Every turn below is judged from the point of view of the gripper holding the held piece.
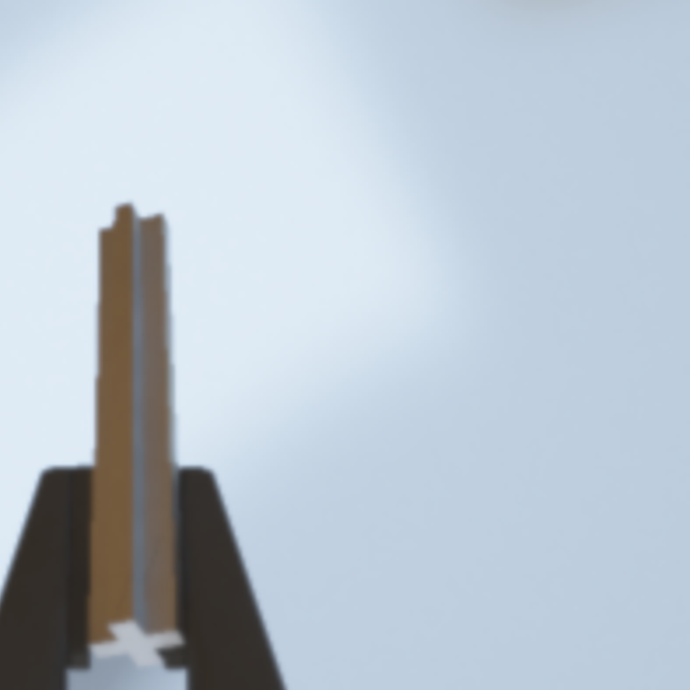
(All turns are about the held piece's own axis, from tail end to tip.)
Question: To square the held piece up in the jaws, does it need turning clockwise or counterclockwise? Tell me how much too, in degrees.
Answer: 19.7 degrees clockwise

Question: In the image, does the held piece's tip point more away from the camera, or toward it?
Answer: away
